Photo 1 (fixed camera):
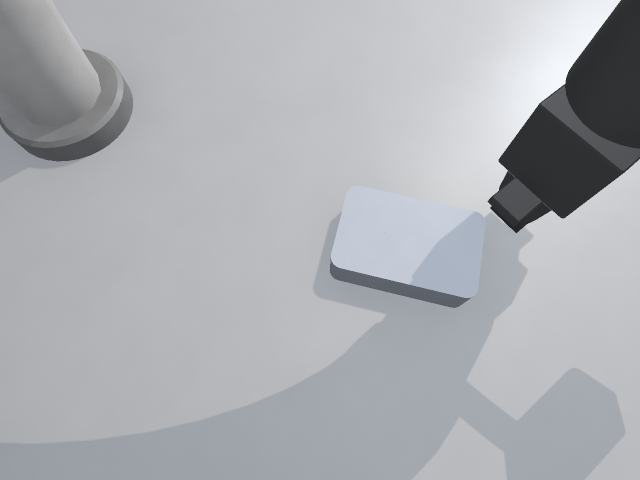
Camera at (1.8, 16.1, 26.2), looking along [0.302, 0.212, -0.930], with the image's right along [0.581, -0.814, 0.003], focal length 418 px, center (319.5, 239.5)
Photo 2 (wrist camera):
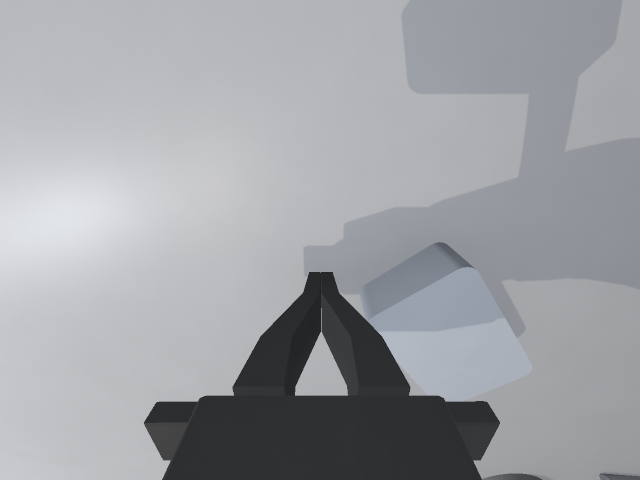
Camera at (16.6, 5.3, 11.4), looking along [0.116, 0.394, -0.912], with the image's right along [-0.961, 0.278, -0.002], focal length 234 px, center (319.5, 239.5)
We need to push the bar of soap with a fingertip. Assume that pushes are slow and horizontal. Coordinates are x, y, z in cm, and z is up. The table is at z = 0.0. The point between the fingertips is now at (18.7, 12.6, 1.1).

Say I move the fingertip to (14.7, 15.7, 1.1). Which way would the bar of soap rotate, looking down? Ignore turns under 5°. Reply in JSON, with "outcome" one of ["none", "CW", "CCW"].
{"outcome": "none"}
